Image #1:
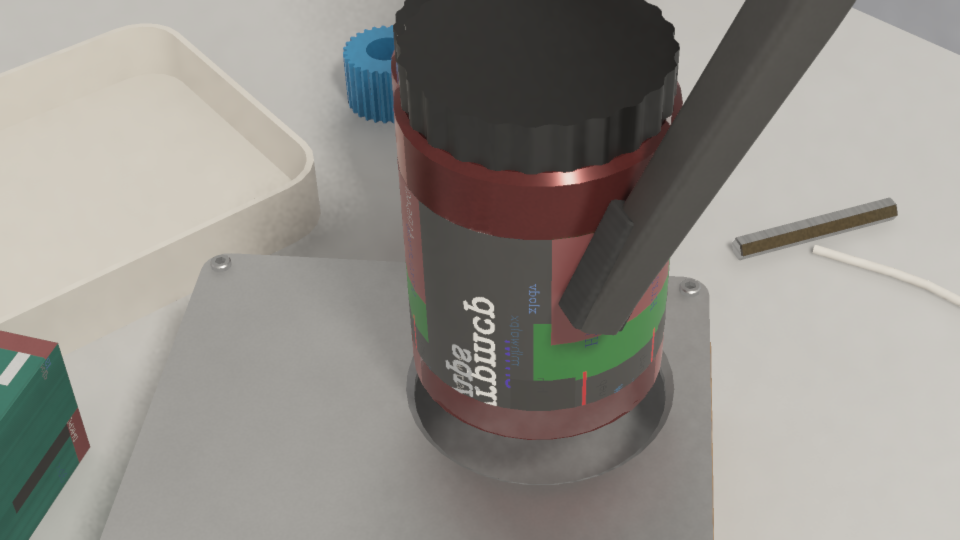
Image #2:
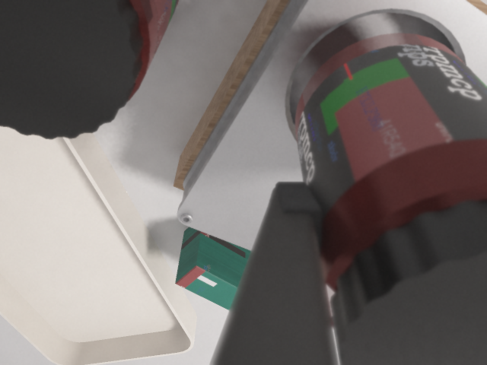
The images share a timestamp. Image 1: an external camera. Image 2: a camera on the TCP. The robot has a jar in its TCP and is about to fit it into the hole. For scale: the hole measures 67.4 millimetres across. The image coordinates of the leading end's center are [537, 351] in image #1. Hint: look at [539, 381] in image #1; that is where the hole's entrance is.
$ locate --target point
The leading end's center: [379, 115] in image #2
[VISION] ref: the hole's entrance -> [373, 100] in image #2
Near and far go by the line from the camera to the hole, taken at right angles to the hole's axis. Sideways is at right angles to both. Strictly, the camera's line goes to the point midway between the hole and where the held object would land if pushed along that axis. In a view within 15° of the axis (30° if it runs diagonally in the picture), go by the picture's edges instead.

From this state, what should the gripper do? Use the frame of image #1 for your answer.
It's lined up and straight, so push it straight in.
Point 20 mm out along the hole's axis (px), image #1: [539, 327]
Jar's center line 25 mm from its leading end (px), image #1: [537, 281]
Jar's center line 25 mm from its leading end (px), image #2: [397, 152]
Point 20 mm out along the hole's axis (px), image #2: [385, 126]
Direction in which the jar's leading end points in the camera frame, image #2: [0.01, -0.63, 0.78]
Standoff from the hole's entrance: 11.3 mm
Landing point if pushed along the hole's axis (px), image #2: [372, 101]
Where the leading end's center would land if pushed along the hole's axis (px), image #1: [537, 381]
